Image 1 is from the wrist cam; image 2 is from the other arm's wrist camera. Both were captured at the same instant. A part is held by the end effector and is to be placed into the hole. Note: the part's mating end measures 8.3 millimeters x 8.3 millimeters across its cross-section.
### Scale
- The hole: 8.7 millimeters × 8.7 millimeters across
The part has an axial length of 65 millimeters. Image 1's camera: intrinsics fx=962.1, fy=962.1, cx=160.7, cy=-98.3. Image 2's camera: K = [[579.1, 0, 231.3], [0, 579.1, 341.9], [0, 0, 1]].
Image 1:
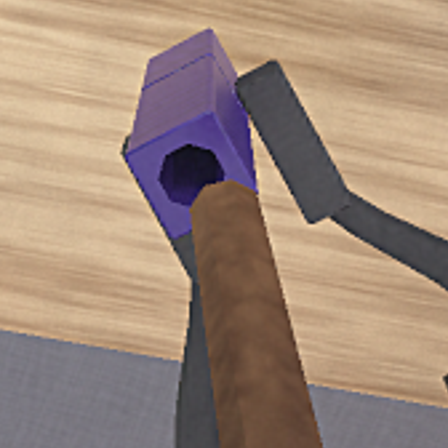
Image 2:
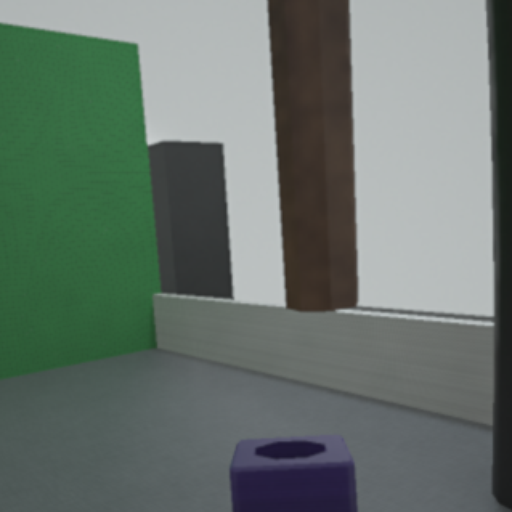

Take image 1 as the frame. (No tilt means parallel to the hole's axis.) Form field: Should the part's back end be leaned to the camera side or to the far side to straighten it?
The back end should be leaned 9° to the camera side.
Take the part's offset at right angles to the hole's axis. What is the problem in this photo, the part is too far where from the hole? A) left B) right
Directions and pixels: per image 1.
B
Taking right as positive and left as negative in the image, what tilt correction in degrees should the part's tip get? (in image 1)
5°
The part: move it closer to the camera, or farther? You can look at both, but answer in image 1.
Farther
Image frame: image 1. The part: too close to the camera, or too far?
Too close
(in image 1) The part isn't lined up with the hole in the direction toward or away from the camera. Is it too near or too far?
Too near
